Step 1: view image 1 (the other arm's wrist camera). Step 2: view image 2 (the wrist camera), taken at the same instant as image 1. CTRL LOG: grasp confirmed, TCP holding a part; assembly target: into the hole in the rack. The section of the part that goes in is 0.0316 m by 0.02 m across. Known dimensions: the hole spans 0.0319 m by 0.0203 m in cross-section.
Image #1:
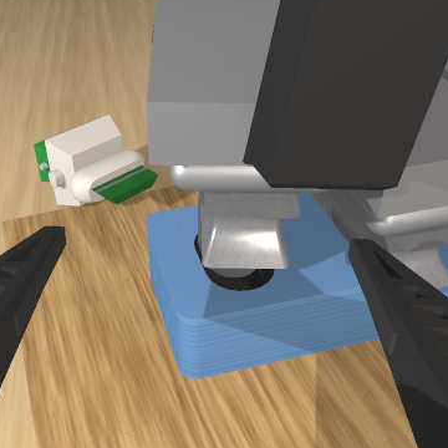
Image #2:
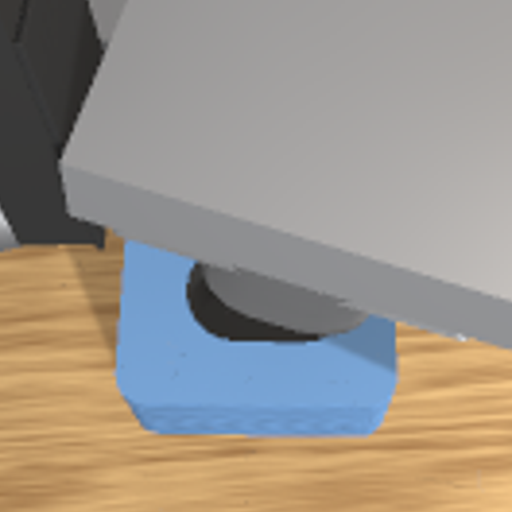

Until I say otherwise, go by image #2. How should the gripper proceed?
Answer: Swing the part's top 8° left, pivoting on its lower end. Turn it 15° counterclockwise, as seen from its top. Shift the part 0.0027 m left and 0.0016 m away from the camera. Then guide it straight in.
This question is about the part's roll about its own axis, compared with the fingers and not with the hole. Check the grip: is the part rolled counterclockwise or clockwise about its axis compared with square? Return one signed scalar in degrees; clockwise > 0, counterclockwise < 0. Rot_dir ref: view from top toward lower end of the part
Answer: +16
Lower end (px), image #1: [231, 246]
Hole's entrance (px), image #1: [232, 254]
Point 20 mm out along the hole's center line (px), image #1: [235, 199]
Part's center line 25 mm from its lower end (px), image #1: [238, 179]
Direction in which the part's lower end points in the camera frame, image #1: [-0.01, 0.70, 0.71]
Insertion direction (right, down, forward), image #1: [0.02, 0.79, 0.62]
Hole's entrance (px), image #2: [271, 290]
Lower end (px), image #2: [286, 286]
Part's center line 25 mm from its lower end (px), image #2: [306, 229]
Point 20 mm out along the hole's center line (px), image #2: [269, 246]
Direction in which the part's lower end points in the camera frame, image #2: [-0.10, 0.36, 0.93]
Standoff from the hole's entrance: 0.0057 m
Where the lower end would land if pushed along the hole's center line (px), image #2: [286, 297]
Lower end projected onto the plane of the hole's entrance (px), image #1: [231, 261]
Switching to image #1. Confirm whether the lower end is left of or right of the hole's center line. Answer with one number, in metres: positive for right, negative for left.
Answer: -0.0005
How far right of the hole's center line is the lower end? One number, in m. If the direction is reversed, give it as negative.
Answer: -0.0005
